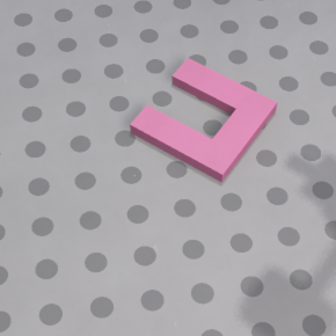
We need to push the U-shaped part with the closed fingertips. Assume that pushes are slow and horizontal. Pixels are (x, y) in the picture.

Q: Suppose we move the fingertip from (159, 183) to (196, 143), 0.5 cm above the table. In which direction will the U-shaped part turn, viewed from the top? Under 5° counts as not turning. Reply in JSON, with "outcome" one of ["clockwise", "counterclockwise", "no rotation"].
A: {"outcome": "no rotation"}
